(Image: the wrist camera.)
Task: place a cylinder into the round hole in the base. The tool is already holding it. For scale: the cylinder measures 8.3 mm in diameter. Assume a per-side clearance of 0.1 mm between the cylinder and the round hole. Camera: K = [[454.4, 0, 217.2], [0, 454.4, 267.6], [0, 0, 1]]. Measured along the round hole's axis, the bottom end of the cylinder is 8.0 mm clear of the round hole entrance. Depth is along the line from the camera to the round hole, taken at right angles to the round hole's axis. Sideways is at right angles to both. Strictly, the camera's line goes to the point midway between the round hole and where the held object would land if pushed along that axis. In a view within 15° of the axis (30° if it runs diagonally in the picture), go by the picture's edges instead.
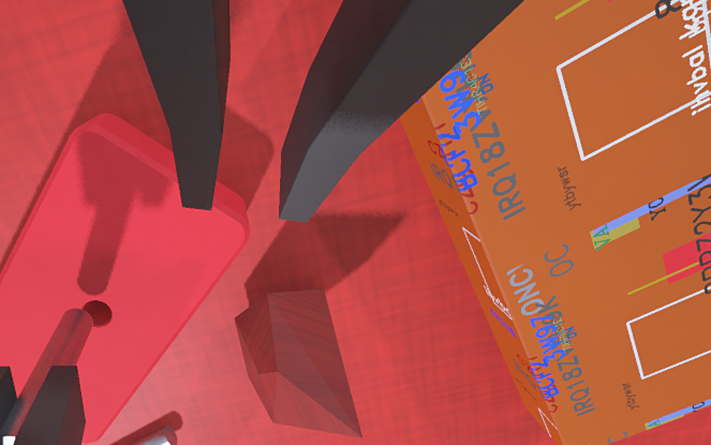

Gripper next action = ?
Tilt the cylinder's tail end 2° toward the viewer, pivoting on its tip. Shift the cylinder 3.8 mm to the right and 1.1 mm away from the viewer. Then push it straight in.
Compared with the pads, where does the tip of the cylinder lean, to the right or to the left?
Right
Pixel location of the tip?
(77, 321)
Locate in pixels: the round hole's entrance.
(96, 313)
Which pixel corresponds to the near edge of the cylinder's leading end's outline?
(83, 309)
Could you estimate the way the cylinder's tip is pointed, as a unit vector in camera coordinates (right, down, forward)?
[0.01, -0.48, 0.88]
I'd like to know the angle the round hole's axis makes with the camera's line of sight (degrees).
35°
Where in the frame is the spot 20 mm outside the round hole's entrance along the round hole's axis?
(77, 357)
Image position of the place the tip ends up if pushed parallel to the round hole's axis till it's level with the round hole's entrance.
(85, 305)
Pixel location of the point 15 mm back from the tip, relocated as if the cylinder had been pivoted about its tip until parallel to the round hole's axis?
(60, 355)
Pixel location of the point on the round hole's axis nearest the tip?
(89, 329)
